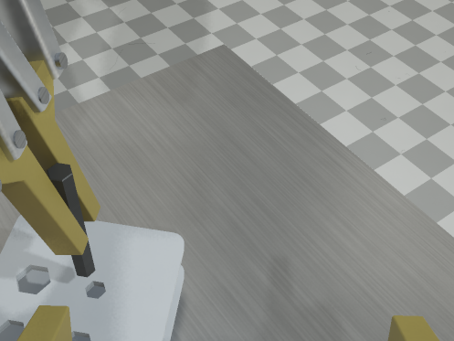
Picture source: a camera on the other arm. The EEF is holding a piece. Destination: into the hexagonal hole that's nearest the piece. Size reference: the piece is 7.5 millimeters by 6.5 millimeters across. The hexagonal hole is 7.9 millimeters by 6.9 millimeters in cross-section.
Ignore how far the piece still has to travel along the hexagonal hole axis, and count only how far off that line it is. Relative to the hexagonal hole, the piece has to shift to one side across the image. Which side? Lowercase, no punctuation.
right
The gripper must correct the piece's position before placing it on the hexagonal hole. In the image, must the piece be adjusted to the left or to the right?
To the right
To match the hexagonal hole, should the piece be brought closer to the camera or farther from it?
Closer
